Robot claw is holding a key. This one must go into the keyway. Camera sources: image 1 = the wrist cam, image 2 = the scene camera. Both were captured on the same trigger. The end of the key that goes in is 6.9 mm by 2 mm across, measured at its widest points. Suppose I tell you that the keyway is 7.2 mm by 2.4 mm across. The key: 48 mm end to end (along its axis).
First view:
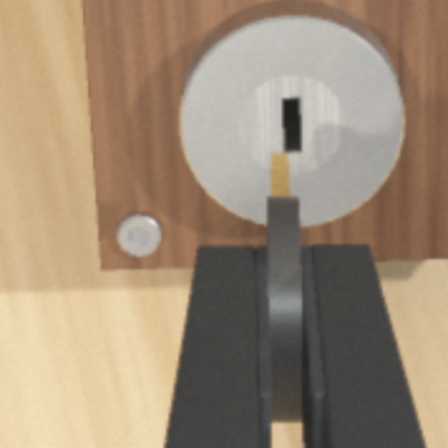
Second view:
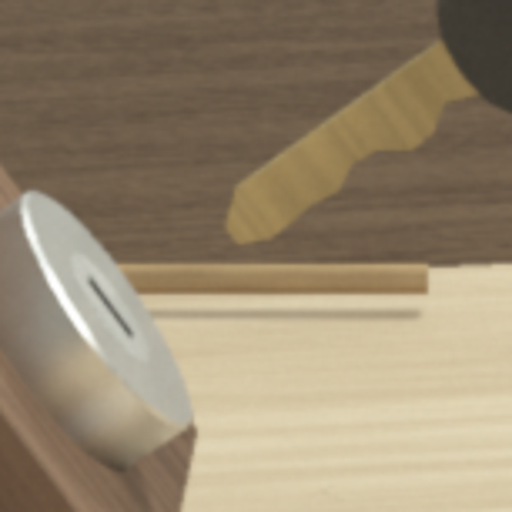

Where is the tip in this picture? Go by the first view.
[279, 172]

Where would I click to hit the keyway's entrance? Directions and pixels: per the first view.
[292, 125]

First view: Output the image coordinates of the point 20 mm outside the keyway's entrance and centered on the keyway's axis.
[296, 185]

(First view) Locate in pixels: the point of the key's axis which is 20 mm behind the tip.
[281, 237]

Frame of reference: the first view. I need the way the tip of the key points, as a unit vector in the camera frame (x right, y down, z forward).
[0.02, -0.30, 0.95]

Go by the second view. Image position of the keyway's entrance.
[110, 307]

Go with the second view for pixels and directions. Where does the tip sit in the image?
[232, 233]

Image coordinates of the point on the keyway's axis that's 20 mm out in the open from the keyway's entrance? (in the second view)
[276, 193]

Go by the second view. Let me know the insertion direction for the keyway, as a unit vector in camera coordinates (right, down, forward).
[-0.81, 0.55, 0.22]

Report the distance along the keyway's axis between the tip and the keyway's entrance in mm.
14.5 mm

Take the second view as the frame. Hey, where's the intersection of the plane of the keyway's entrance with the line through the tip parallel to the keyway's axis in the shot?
[111, 316]

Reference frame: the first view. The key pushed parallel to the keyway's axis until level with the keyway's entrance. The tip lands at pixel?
[277, 129]

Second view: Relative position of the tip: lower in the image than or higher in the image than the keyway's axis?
lower

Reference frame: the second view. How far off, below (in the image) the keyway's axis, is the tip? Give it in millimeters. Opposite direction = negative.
0.8

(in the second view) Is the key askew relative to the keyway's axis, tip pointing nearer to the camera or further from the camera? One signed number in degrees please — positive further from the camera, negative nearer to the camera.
1

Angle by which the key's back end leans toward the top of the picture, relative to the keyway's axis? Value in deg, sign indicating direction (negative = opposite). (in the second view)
1

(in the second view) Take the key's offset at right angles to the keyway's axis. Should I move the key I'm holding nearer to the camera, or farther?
I should move it farther.

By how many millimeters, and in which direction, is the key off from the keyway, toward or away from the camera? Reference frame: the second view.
1.7 mm toward the camera
